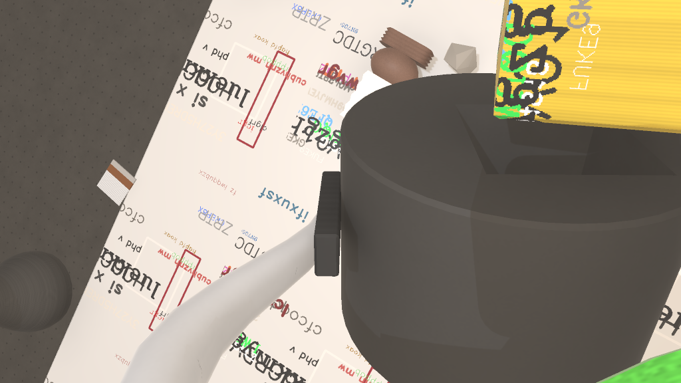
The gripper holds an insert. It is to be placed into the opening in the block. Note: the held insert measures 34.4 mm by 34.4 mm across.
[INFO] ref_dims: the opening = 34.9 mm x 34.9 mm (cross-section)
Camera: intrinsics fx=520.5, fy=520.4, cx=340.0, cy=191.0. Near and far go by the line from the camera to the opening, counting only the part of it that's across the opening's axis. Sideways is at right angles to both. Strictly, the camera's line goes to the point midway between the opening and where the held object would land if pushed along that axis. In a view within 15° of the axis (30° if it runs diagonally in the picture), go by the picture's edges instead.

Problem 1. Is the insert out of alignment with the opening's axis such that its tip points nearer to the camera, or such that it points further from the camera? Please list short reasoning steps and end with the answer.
Tip at (580, 92)
10 mm back along its center line: (591, 45)
If it were straight, that would be at (591, 44)
The difference has a component of 0.6 px nearer to the camera
At about 1.28 px/mm, that's 0.6 / 1.28 = 0.5 mm
Its back end leans asin(0.5 / 10) = 3° that way, so its tip points further from the camera
Answer: Further
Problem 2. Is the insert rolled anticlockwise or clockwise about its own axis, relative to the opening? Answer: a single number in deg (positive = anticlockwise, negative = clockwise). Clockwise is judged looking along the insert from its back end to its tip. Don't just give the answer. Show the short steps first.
Across its tip, its midline runs from (500, 87) to (665, 98)
Matched to the opening, that would run from (502, 94) to (658, 91)
So it's rolled about 14° clockwise
Answer: -14
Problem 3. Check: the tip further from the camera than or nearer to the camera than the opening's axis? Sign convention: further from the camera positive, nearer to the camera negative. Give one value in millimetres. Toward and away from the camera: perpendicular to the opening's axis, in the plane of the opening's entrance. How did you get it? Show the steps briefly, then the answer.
Tip at (580, 92), opening at (550, 135)
Gap along the axis ≈ 8.5 mm
Pushed straight in, it lands at (570, 130)
Its miss has a component of 7.7 px further from the camera
Scale that way ≈ 1.82 px/mm
Offset = 7.7 / 1.82 = 4.2 mm
Answer: 4.2
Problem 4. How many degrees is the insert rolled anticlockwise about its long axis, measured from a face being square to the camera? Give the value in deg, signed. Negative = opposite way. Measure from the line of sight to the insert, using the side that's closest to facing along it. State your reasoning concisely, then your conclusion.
Across its tip, its midline runs from (500, 87) to (665, 98)
Square to the camera, that would run from (501, 82) to (667, 104)
So it's rolled about 10° anticlockwise
Answer: 10
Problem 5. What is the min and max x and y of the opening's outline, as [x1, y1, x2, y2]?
[454, 104, 676, 175]
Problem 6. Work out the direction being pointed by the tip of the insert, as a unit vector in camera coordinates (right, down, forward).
[0.03, 0.84, 0.55]
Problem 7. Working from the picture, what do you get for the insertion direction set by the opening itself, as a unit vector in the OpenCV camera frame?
[0.00, 0.86, 0.51]
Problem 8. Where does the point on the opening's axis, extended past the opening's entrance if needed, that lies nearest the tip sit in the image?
(559, 96)
